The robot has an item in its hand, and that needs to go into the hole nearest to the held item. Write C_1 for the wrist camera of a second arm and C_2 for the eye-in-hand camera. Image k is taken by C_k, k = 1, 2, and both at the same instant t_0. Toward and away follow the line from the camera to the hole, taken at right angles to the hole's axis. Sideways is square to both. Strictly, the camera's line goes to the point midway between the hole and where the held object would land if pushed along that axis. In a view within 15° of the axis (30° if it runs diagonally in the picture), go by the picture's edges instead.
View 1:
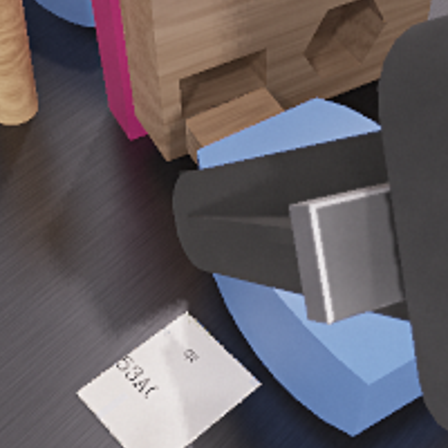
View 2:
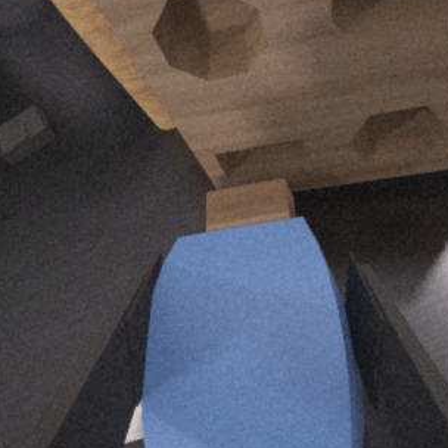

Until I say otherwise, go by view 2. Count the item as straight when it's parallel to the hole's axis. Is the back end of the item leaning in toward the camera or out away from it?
away

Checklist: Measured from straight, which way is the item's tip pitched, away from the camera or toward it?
The tip is pitched 3° toward the camera.

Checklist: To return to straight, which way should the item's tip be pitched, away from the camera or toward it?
The tip should be pitched 3° away from the camera.

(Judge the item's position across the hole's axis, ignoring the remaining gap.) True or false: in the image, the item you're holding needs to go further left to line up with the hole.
False

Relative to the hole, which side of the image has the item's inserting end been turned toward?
Left

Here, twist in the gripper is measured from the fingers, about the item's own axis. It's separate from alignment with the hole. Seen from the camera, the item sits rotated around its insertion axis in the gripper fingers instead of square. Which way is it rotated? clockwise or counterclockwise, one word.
counterclockwise

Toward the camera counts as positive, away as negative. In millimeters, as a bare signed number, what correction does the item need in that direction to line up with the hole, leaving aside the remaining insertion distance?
4.4

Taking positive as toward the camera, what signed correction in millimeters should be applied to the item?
+4.4 mm
